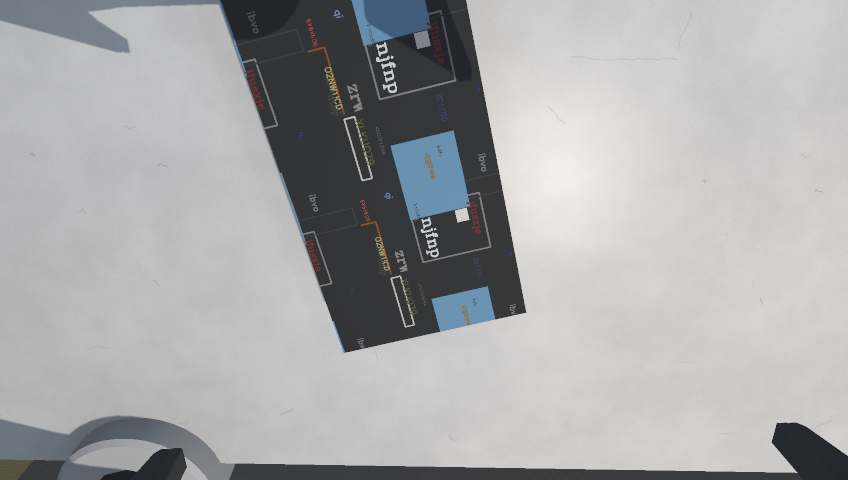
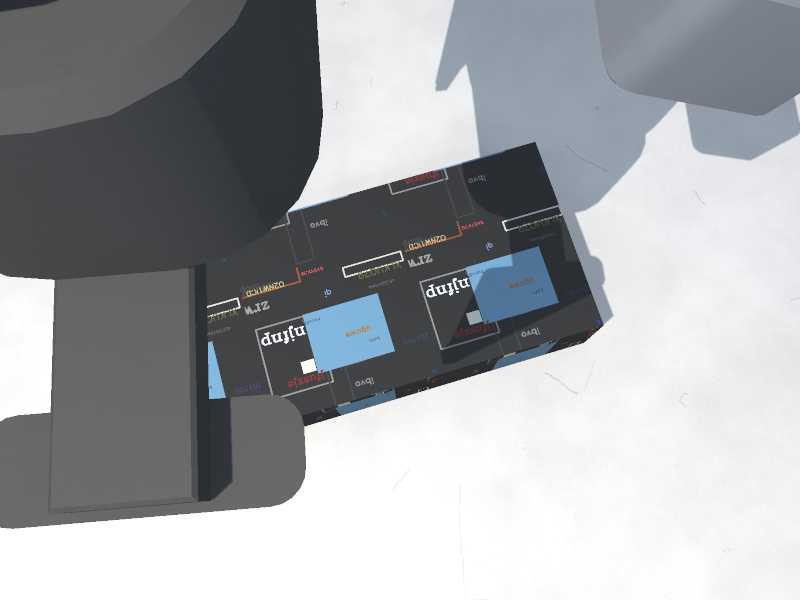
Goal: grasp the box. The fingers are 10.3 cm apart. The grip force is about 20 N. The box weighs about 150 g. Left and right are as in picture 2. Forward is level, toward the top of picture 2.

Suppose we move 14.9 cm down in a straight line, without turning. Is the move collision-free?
No.
